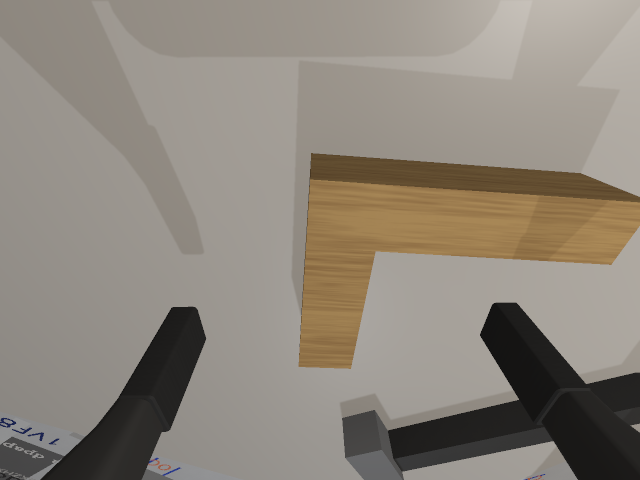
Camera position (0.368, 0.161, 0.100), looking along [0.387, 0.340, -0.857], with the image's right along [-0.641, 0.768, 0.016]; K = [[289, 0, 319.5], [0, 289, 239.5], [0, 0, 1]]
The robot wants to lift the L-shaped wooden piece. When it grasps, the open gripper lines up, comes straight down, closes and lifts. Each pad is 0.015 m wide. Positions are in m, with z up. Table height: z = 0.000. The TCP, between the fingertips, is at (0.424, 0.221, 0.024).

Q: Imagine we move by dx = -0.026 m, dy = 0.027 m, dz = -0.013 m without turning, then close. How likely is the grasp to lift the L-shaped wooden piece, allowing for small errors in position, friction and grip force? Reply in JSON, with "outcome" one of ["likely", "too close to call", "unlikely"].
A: {"outcome": "too close to call"}
